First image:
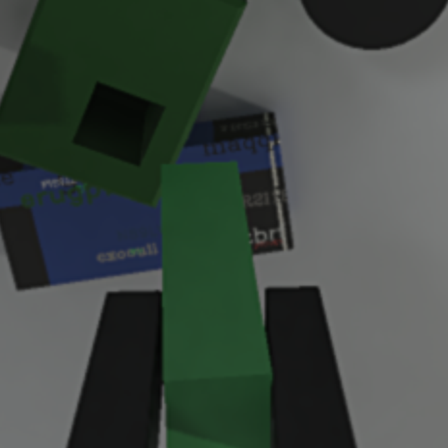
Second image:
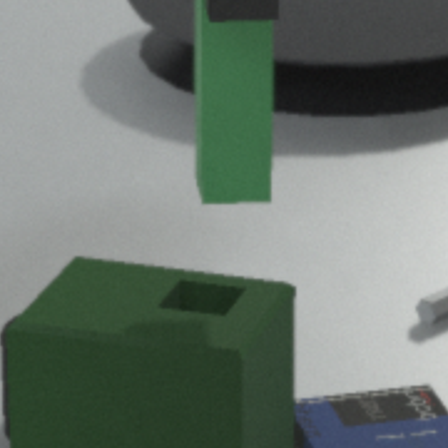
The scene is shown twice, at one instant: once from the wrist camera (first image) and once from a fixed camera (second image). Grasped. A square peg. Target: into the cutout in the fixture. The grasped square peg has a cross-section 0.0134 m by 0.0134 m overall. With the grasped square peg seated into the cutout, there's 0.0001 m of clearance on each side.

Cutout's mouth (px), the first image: (118, 124)
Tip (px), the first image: (199, 196)
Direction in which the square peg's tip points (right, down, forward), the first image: [-0.15, -0.40, 0.91]
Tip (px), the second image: (233, 191)
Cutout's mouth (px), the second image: (202, 297)
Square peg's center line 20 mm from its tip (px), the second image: (233, 94)
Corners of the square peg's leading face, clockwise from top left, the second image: (196, 181), (263, 179), (271, 202), (202, 204)
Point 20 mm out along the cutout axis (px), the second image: (201, 200)
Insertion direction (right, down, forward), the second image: [-0.03, 0.93, 0.37]
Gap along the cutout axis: 15.6 mm
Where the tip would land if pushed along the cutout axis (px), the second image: (233, 265)
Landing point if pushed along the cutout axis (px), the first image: (199, 159)

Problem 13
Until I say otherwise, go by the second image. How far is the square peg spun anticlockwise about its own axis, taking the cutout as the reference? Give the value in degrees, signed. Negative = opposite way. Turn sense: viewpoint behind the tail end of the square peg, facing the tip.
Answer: 24

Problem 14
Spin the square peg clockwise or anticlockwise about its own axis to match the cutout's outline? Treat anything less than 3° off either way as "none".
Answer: Clockwise

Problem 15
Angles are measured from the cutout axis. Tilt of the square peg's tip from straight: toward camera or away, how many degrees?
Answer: Toward, 2°

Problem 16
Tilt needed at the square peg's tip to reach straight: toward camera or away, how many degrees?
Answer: Away, 2°

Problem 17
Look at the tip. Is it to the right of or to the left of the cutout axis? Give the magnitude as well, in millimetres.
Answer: 6.1 mm right

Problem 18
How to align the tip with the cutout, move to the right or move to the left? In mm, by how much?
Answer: 6.1 mm left

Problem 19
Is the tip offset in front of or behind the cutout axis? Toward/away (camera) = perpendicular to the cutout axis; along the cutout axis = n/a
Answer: Behind

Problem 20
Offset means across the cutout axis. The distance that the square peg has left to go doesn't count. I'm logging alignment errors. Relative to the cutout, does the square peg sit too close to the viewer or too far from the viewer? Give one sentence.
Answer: It sits too far from the viewer.

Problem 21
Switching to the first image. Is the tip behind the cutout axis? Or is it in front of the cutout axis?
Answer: Behind

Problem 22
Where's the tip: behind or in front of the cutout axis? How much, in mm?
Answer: 6.0 mm behind
